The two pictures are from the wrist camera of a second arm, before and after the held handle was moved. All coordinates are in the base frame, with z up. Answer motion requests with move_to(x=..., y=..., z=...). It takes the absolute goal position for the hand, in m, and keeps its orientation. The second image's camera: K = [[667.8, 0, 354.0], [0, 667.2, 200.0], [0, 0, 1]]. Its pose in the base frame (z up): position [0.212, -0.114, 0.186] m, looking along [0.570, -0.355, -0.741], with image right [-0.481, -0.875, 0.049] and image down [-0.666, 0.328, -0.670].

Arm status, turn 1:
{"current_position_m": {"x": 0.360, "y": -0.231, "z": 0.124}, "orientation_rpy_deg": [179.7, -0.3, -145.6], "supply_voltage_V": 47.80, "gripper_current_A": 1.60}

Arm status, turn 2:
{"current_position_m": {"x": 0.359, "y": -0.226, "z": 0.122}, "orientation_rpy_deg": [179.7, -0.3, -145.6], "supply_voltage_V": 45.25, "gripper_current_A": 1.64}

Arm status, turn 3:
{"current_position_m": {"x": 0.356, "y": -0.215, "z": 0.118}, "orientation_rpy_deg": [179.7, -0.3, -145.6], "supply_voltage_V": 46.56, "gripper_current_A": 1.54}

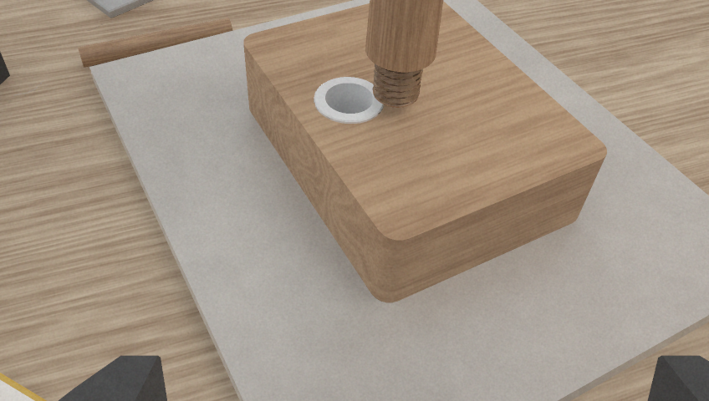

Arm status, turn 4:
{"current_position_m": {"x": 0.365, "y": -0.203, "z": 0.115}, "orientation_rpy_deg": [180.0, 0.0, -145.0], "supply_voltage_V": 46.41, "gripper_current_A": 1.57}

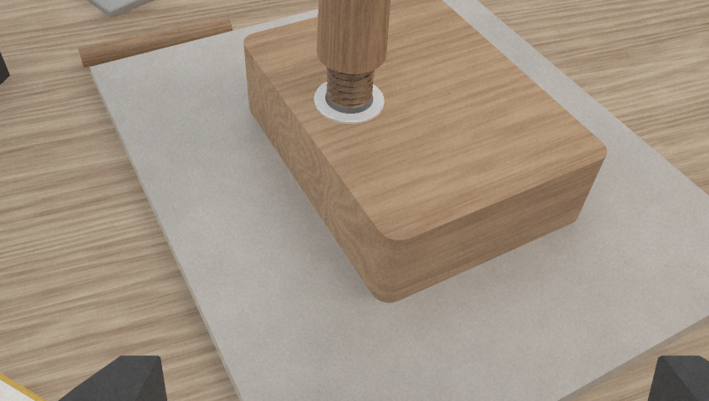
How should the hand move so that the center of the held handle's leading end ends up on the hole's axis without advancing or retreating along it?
move_to(x=0.365, y=-0.203, z=0.115)

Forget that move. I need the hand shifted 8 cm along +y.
move_to(x=0.365, y=-0.123, z=0.115)
